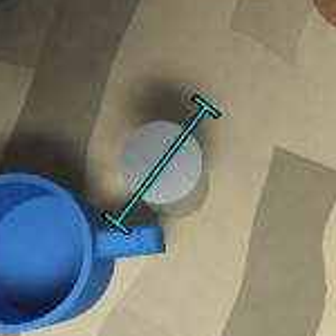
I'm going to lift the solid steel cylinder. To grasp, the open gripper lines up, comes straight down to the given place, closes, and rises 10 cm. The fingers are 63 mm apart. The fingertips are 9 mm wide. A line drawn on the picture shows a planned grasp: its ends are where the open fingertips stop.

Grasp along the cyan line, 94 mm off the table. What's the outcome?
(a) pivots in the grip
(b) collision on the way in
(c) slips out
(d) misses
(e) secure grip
e
